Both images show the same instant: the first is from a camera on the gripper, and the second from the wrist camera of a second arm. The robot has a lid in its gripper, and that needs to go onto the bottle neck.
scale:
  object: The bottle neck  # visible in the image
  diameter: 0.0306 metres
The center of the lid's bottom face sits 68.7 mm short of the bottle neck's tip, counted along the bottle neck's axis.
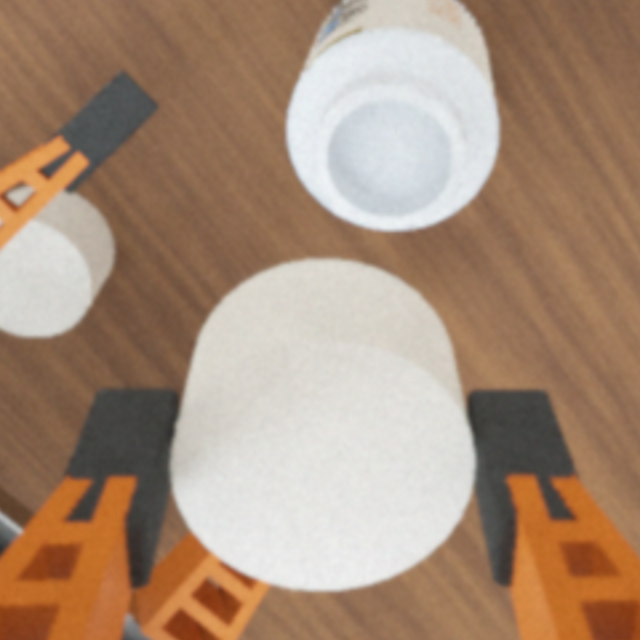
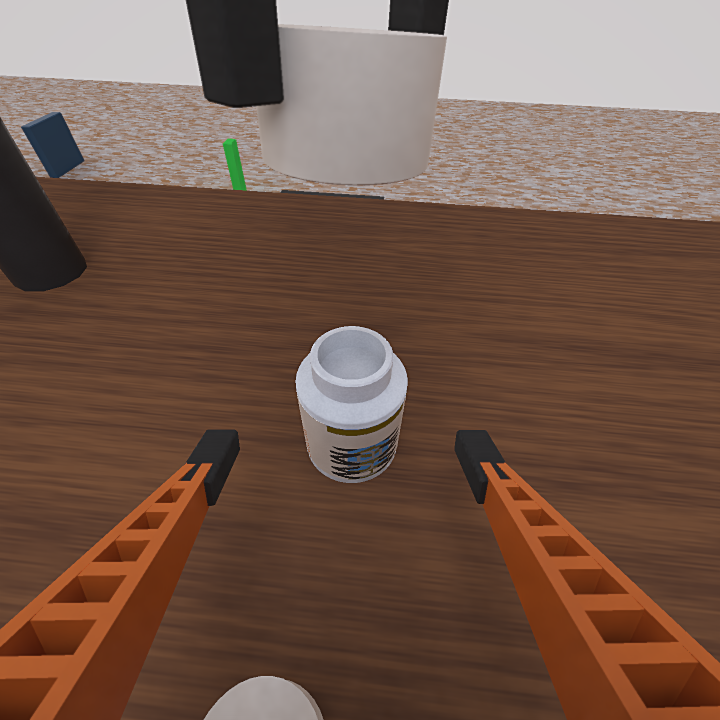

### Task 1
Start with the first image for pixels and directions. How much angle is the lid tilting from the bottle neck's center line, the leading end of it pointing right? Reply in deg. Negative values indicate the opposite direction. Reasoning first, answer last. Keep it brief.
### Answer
Leading end at (324, 376)
20 mm back along its center line: (323, 466)
If it were straight, that would be at (307, 472)
The difference has a component of 15.3 px right
At about 8.48 px/mm, that's 15.3 / 8.48 = 1.8 mm
Its tail end leans asin(1.8 / 20) = 5° that way, so its leading end points left
=> -5
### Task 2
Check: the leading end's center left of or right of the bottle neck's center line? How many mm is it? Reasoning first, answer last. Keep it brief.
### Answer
Leading end at (324, 376), bottle neck at (389, 160)
Gap along the axis ≈ 68.7 mm
Pushed straight on, it lands at (359, 178)
Its miss has a component of 27.5 px left
Scale that way ≈ 5.07 px/mm
Offset = 27.5 / 5.07 = 5.4 mm
=> left, 5.4 mm
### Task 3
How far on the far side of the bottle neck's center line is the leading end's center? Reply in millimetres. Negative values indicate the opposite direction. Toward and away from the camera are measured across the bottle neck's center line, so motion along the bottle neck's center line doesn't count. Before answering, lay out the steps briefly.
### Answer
The first image: leading end at (324, 376), bottle neck at (389, 160)
The second image: leading end at (346, 159), bottle neck at (351, 353)
Let g be the gap along the axis, d the offset away from the first image's camera, and s the offset to the right in the first image
s ≈ -5.4 mm
In the first image it looks 30.1 mm out along the axis: 0.38 g + 0.93 d + 0.03 s = 30.1
In the second image it looks 42.0 mm out along the axis: 0.69 g - 0.55 d + 0.48 s = 42.0
Solving: g = 68.3 mm, d = 4.6 mm
=> 4.6
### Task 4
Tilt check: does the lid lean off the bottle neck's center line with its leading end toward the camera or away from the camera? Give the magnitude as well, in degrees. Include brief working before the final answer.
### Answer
If it were straight, the lid would be seen about 35° from end-on
It's seen about 32° from end-on
Its tail end leans 35 - 32 = 3° toward the camera, so its leading end points away from the camera
=> away, 3 degrees
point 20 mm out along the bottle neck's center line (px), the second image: (351, 311)
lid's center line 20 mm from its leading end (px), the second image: (348, 37)
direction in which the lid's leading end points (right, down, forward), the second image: [-0.05, 0.74, 0.68]
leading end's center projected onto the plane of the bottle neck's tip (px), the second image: (349, 368)
